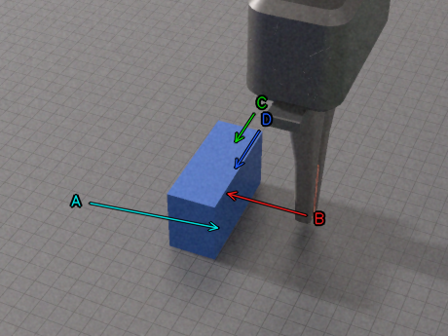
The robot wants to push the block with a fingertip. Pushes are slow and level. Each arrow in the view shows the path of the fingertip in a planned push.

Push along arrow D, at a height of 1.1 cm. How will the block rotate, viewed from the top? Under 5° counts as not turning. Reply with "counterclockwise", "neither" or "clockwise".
neither
